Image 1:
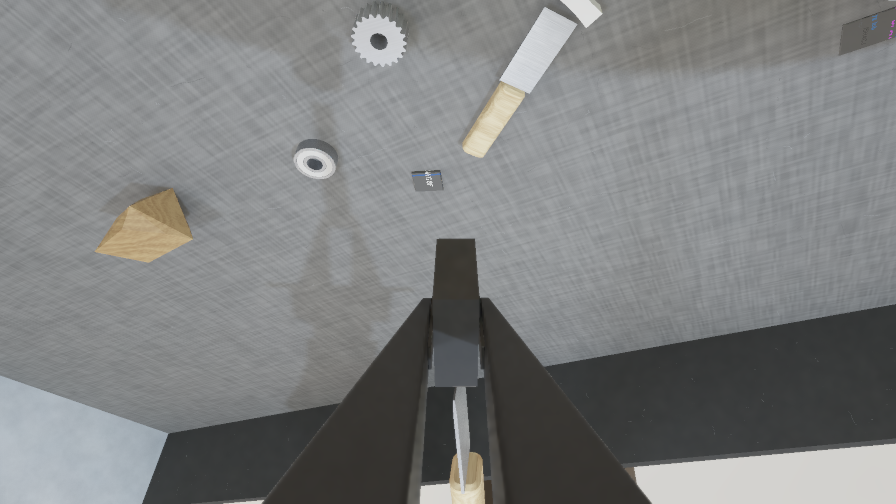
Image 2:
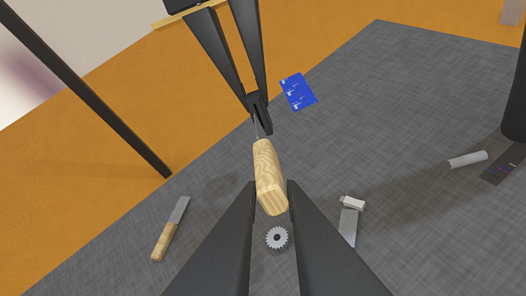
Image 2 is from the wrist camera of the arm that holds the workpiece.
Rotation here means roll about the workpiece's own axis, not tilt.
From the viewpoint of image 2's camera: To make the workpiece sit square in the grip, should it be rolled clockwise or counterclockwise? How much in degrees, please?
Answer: 25° clockwise

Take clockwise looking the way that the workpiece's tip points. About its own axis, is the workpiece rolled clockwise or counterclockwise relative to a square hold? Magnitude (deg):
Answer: 25° counterclockwise

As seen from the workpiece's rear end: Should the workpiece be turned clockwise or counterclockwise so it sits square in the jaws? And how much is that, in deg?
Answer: 25° clockwise

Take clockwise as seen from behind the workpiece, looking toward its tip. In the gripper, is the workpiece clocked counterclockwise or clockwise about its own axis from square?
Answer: Counterclockwise
